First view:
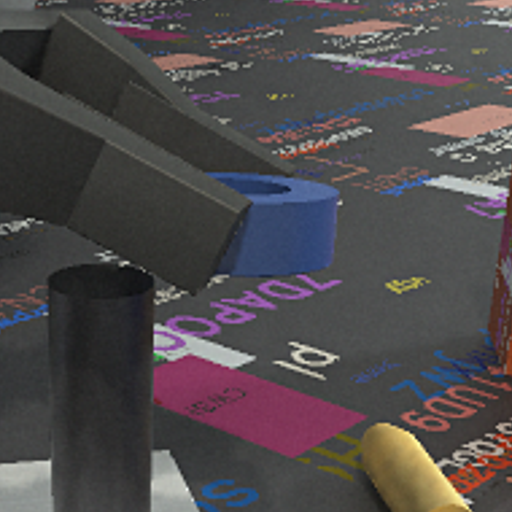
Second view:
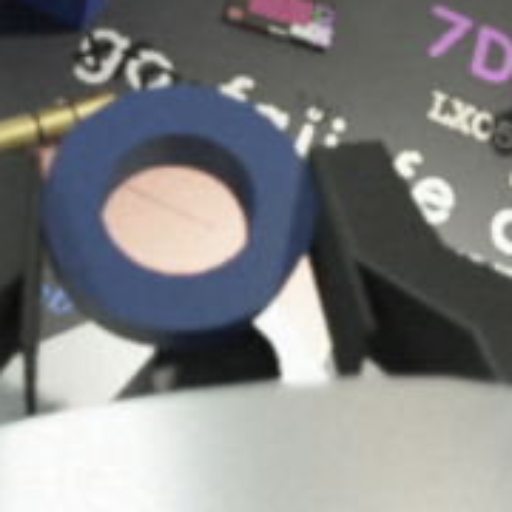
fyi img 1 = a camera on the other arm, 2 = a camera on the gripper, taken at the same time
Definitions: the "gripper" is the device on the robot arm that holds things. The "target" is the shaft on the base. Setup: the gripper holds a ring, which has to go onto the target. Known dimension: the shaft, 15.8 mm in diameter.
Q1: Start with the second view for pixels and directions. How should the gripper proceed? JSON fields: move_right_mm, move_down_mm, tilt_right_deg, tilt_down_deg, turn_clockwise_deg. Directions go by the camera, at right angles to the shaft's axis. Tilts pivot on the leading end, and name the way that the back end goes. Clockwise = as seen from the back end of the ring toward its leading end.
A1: {"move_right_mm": 5.6, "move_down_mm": 17.3, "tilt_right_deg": 7, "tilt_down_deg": -1, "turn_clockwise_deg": 0}

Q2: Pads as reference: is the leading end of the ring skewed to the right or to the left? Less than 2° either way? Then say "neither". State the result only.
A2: neither
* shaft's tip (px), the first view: (100, 280)
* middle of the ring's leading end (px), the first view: (225, 255)
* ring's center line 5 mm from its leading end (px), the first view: (228, 220)
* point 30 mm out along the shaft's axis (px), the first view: (100, 67)
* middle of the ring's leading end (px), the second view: (172, 230)
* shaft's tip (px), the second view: (219, 371)
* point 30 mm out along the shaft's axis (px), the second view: (302, 299)
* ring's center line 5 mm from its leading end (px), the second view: (176, 216)
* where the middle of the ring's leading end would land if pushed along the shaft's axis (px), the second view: (166, 241)
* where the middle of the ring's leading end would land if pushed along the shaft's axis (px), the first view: (224, 280)

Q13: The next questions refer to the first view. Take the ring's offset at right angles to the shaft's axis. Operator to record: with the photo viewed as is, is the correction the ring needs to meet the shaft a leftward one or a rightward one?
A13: Leftward

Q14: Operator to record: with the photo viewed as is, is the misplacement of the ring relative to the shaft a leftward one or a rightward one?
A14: Rightward
